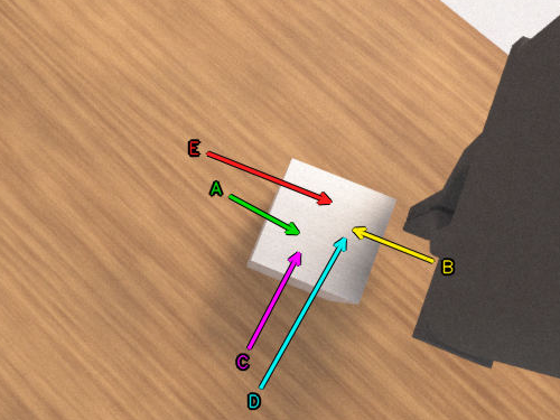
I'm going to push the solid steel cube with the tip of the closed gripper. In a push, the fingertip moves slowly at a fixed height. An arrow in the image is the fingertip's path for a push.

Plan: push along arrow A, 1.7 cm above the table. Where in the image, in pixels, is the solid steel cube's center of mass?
[312, 236]

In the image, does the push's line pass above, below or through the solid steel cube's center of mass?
Through it

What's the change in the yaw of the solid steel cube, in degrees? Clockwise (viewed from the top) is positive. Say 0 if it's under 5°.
0
